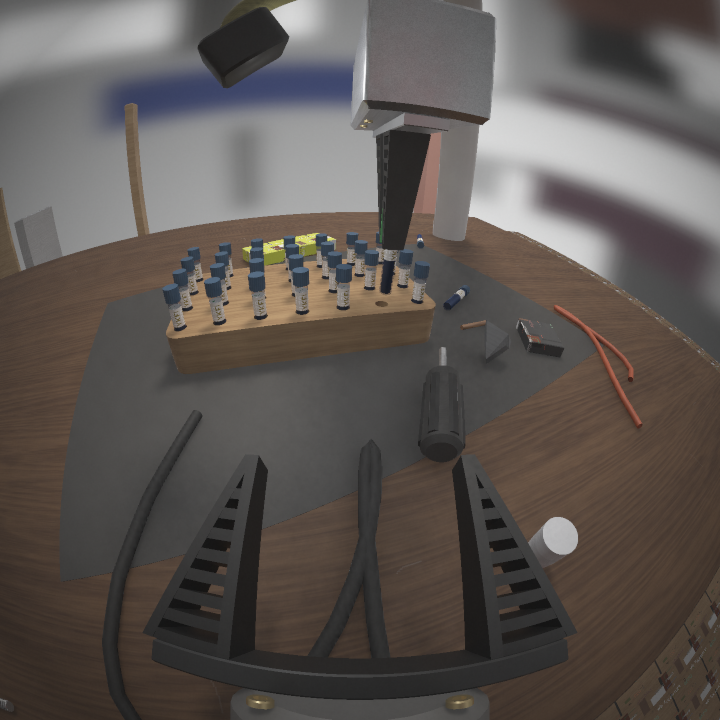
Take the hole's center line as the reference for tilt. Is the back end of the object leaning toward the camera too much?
Yes
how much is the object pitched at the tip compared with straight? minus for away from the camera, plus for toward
-5°
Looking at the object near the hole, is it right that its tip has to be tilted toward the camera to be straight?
Yes
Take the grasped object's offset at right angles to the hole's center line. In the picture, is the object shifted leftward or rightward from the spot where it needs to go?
It's shifted rightward.
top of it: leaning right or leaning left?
right
